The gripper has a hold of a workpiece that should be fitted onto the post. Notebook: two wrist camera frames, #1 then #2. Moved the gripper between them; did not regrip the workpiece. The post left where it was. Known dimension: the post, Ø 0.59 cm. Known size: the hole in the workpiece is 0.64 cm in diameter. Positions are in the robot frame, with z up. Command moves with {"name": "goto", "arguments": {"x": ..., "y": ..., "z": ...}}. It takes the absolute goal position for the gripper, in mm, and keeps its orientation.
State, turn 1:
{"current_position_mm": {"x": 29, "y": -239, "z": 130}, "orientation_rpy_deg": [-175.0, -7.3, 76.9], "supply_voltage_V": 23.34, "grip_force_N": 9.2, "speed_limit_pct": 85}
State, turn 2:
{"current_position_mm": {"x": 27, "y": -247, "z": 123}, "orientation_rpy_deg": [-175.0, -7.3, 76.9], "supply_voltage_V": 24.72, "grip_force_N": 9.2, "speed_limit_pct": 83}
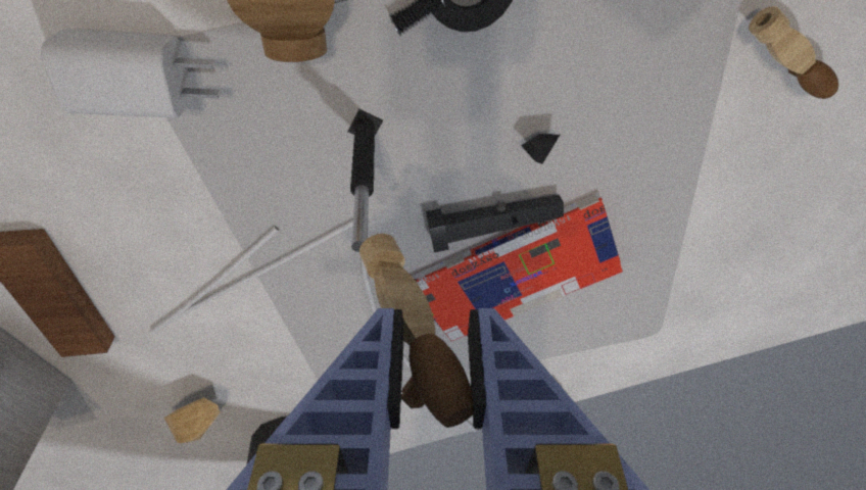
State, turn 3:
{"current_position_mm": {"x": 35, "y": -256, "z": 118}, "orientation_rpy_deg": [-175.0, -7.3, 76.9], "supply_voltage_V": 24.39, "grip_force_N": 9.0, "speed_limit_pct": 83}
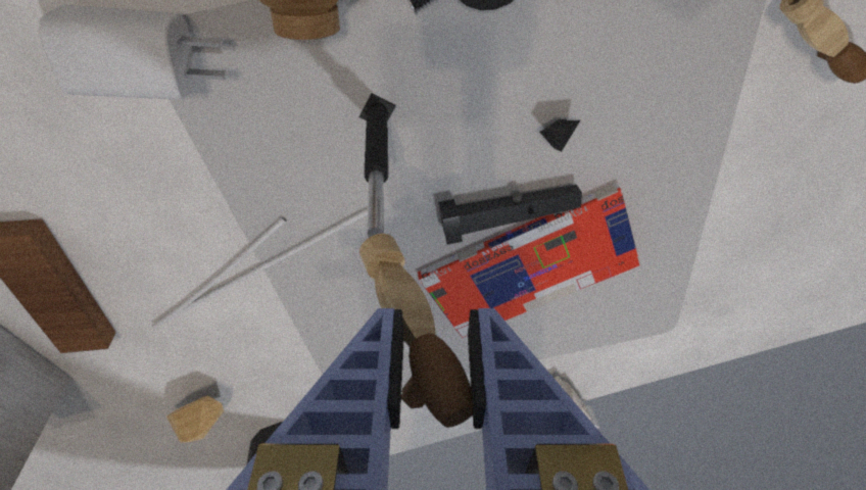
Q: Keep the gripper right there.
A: {"name": "goto", "arguments": {"x": 35, "y": -256, "z": 118}}
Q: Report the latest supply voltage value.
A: 24.39 V
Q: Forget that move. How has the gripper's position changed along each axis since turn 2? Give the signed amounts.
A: {"x": 8, "y": -9, "z": -5}
